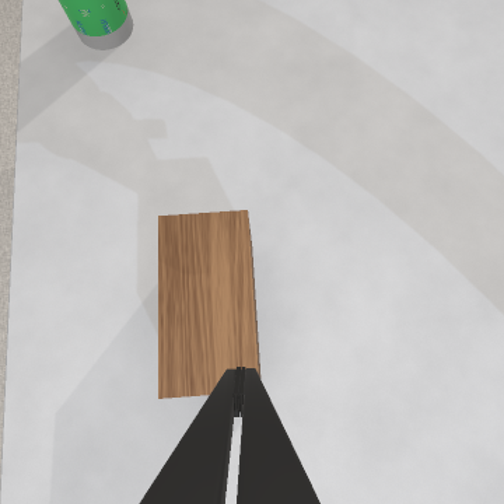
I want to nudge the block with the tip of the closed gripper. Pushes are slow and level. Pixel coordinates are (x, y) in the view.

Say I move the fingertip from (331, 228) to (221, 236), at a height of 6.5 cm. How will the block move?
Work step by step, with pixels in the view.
In the view, it goes mostly left.
The center of mass is at (214, 308). Projected to the push's height, it's at (207, 300).
The push's line passes above the center of mass.
Pushing left, above the center of mass, turns it counterclockwise.
Answer: It slides, and turns counterclockwise by about 20° (seen from above).
